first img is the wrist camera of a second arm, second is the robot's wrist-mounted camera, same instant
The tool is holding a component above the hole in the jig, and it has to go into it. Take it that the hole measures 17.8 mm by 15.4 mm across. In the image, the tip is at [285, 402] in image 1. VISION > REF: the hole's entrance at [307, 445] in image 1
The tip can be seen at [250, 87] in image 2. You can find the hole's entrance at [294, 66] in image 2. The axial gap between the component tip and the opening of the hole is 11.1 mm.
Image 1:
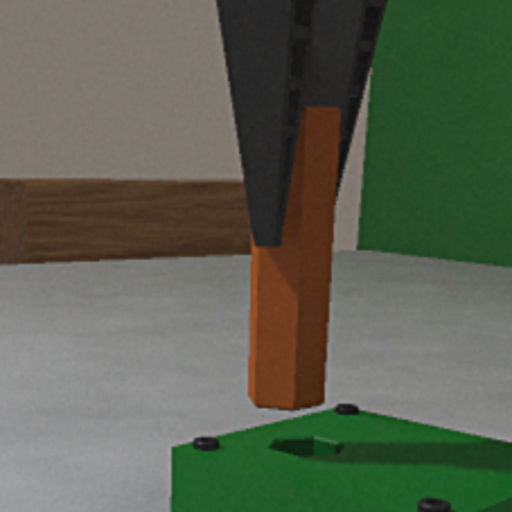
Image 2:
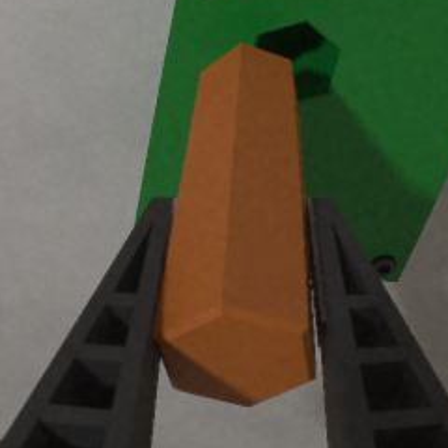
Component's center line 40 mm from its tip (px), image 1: [293, 202]
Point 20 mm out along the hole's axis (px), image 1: [313, 355]
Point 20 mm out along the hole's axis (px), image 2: [302, 124]
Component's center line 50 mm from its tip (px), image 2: [239, 314]
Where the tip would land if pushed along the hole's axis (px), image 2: [249, 57]
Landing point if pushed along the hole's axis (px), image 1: [282, 452]

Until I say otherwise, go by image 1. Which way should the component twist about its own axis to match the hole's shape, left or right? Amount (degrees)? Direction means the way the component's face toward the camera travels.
Left, 22 deg

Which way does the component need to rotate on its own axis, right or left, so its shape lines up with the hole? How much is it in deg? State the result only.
Left, 22 deg

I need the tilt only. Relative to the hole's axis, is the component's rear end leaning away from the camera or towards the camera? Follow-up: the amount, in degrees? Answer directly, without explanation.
Towards, 1 deg

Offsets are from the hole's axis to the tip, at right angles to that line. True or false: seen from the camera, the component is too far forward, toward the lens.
True

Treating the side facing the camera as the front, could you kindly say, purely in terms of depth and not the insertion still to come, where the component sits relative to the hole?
In front of it
